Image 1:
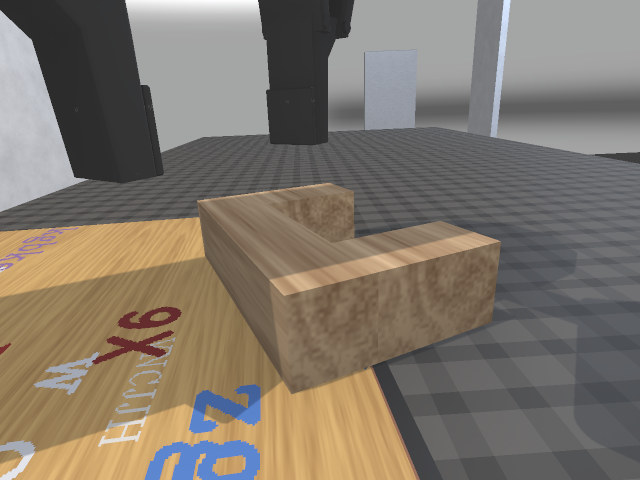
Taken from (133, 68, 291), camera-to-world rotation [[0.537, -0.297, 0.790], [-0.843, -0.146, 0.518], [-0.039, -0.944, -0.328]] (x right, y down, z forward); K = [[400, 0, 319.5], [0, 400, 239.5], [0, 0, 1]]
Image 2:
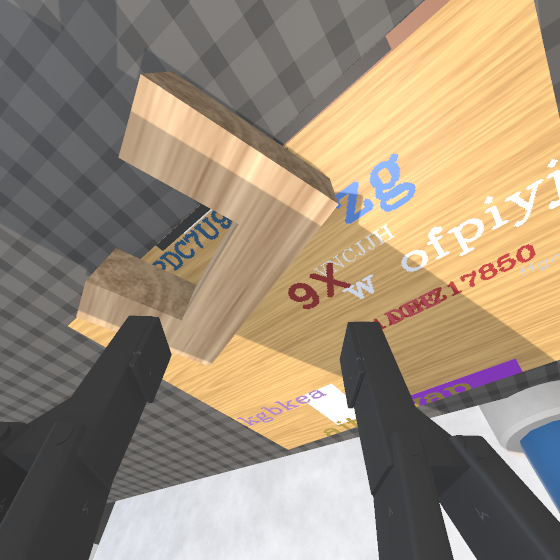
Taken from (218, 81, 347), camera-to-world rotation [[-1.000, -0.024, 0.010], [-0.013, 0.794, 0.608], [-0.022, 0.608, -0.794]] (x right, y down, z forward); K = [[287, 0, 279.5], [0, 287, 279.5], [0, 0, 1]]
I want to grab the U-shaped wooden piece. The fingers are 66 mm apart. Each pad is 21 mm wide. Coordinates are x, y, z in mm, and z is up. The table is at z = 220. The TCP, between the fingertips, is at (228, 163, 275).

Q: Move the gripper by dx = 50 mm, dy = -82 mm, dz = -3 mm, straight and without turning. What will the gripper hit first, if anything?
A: Nothing
